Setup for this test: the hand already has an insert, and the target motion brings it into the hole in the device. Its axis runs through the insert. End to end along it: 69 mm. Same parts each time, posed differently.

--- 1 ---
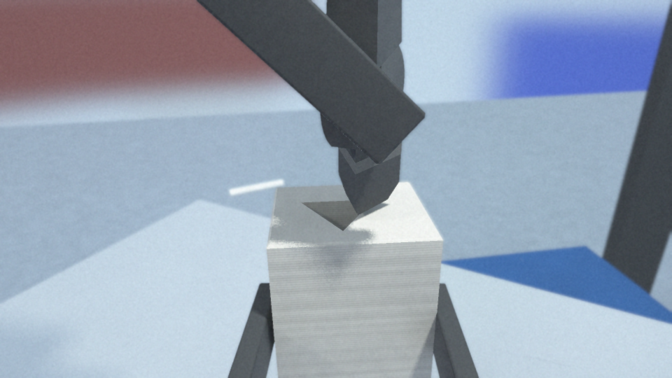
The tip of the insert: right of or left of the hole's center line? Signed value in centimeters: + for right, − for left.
0.56

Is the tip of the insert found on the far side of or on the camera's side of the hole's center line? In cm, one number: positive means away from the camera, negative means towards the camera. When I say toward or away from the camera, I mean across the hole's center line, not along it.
-0.02
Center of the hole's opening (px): [339, 210]
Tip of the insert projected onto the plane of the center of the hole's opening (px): [363, 210]
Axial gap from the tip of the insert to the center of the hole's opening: 0.20 cm

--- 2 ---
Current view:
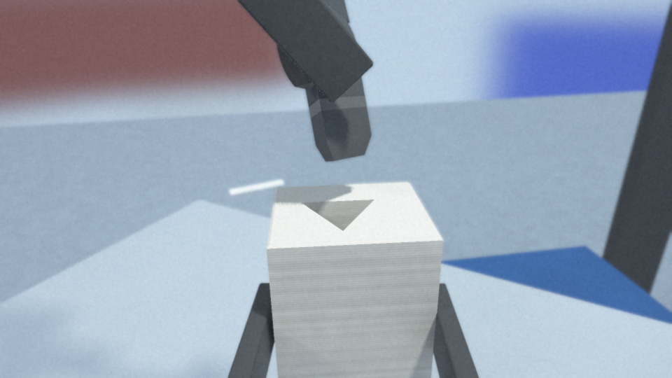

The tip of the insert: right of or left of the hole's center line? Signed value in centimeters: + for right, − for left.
0.06

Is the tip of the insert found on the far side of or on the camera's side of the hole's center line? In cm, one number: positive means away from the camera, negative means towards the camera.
0.60
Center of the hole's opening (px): [339, 210]
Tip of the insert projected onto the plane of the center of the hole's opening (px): [342, 199]
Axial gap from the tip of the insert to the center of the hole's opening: 1.04 cm

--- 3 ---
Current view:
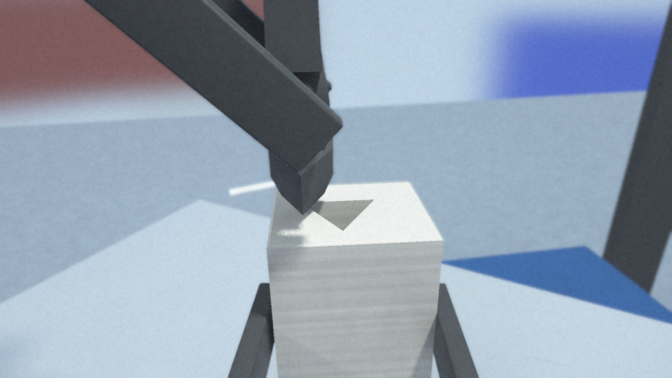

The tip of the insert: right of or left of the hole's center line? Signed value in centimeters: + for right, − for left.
-0.84

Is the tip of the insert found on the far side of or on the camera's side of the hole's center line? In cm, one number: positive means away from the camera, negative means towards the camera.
-0.04
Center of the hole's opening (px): [339, 210]
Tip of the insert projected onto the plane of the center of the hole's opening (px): [303, 212]
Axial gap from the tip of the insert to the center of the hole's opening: 0.27 cm

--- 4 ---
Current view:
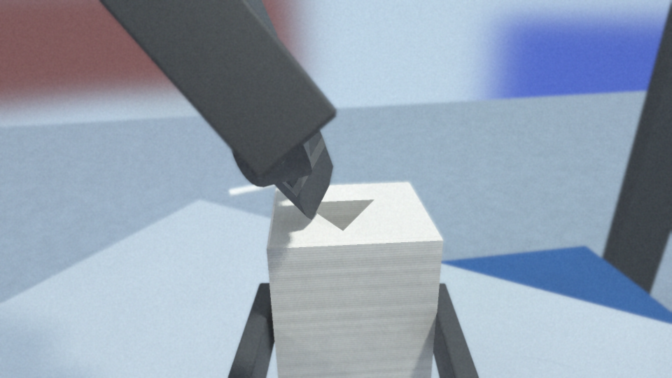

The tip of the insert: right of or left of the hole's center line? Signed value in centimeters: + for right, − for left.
-0.68

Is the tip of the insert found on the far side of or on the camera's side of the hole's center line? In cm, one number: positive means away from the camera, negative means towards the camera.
-0.07
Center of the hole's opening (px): [339, 210]
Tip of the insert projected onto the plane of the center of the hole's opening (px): [310, 212]
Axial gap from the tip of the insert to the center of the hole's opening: 0.30 cm

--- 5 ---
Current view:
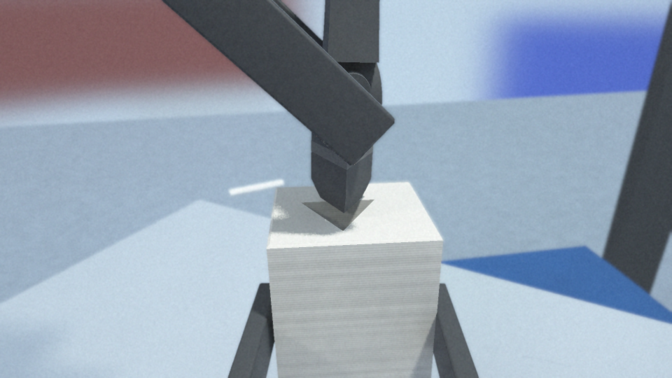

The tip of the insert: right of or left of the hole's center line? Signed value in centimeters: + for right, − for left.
0.06

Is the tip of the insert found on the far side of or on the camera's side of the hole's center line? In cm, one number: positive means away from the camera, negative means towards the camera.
0.17
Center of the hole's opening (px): [339, 210]
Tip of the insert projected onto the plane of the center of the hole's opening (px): [342, 206]
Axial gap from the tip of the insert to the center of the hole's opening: 0.11 cm

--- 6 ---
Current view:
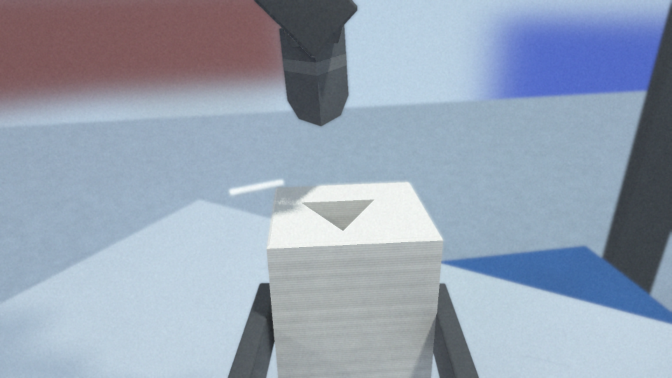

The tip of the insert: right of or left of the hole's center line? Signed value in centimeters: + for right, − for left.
-0.40

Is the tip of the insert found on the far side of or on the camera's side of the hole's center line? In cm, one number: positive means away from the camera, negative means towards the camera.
0.69
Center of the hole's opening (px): [339, 210]
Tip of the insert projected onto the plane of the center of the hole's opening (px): [322, 198]
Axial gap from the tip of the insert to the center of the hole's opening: 1.96 cm

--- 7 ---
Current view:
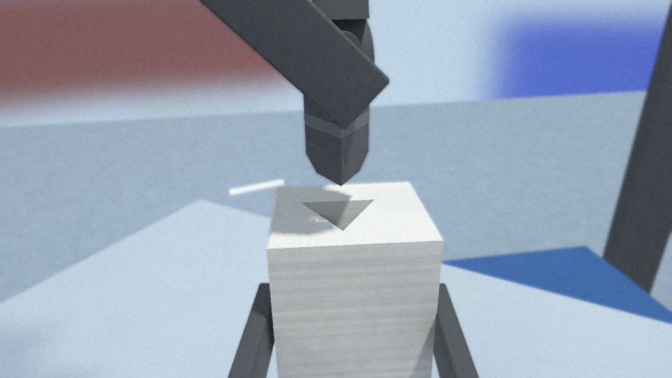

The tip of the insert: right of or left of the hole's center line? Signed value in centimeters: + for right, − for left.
0.00

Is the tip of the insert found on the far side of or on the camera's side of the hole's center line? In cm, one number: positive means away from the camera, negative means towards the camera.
0.00
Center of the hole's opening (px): [339, 210]
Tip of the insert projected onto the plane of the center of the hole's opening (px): [339, 210]
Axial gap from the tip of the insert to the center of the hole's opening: 0.83 cm

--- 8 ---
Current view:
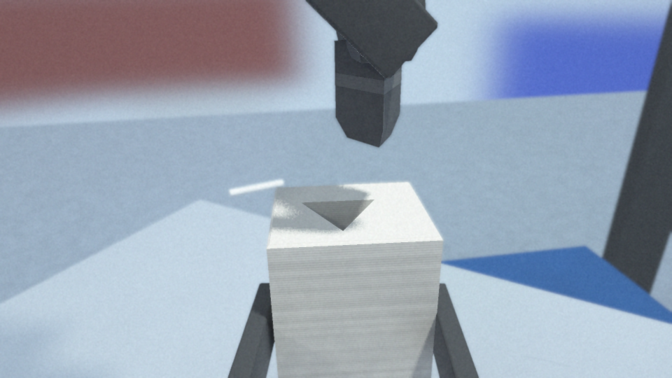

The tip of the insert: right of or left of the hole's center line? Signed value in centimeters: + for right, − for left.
0.73

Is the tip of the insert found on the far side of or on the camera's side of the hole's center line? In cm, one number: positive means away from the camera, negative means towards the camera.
-0.08
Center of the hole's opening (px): [339, 210]
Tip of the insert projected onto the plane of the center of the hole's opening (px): [371, 211]
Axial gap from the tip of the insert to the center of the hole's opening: 1.71 cm
